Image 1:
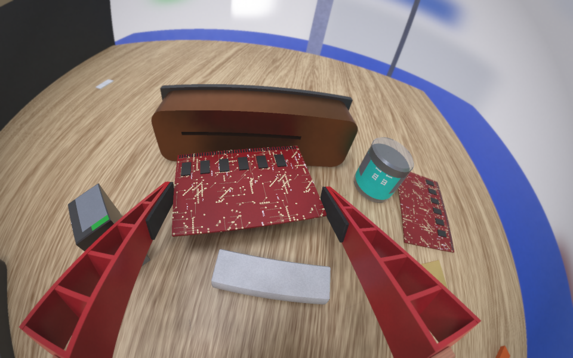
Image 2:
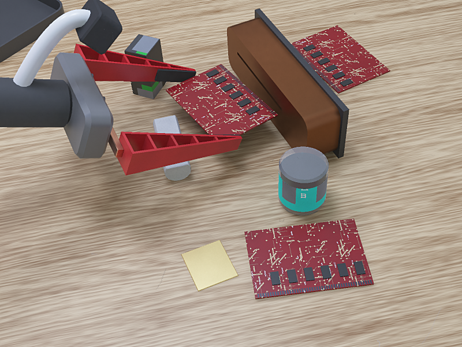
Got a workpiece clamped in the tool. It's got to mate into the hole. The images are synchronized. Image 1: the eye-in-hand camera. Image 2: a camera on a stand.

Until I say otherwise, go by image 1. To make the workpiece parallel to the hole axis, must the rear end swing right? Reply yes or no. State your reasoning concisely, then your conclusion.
Leading end at [238, 150]
50 mm back along its center line: [247, 203]
If it were straight, that would be at [234, 204]
The difference has a component of 13.1 px right
At about 1.57 px/mm, that's 13.1 / 1.57 = 8.3 mm
Its rear end leans asin(8.3 / 50) = 10° that way, so its leading end points left
So: No
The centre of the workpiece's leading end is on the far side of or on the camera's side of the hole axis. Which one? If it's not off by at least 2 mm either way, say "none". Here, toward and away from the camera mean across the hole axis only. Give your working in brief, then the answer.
Image 1: leading end at [238, 150], hole at [240, 134]
Image 2: leading end at [248, 88], hole at [258, 80]
Let g be the gap along the axis, d the offset away from image 1's camera, and s the offset to the right in image 1
s ≈ -0.2 mm
In image 1 it looks 12.2 mm out along the axis: 0.62 g + 0.78 d = 12.2
In image 2 it looks 12.2 mm out along the axis: 0.94 g + 0.25 d - 0.23 s = 12.2
Solving: g = 11.1 mm, d = 6.8 mm
So: Far side
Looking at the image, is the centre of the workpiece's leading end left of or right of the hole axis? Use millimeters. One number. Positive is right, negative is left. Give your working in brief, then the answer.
Leading end at [238, 150], hole at [240, 134]
Gap along the axis ≈ 11.1 mm
Pushed straight in, it lands at [239, 141]
Its miss has a component of 0.2 px left
Scale that way ≈ 1.23 px/mm
Offset = 0.2 / 1.23 = 0.2 mm
So: -0.2
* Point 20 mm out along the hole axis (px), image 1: [238, 151]
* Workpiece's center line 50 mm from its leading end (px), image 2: [206, 109]
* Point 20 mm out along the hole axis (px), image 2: [240, 86]
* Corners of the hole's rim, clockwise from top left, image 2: [237, 52], [281, 108], [281, 111], [237, 54]
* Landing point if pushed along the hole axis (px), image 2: [258, 85]
